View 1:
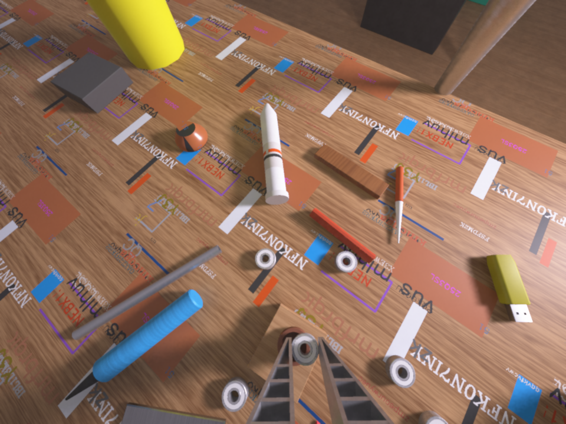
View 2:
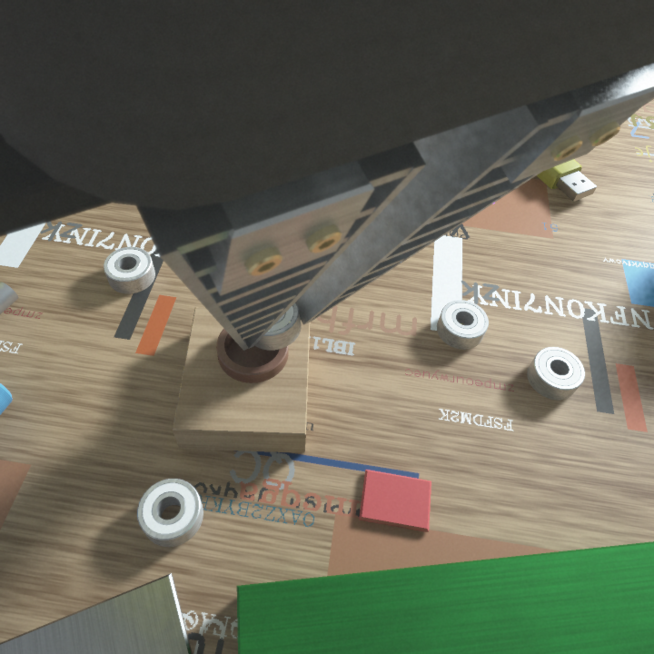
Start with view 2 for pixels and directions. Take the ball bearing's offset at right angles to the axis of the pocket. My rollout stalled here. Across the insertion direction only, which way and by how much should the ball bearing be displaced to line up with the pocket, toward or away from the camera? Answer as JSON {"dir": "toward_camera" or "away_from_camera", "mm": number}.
{"dir": "toward_camera", "mm": 3.2}

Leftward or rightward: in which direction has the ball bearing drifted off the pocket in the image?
Rightward

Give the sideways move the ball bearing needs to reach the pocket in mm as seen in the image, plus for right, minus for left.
-7.0 mm

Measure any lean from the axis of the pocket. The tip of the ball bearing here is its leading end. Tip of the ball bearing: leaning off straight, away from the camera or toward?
Toward

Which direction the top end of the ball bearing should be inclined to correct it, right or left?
It should be inclined to the right.

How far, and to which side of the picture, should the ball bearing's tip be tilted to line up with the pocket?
6.8° to the left

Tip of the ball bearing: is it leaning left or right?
Right.
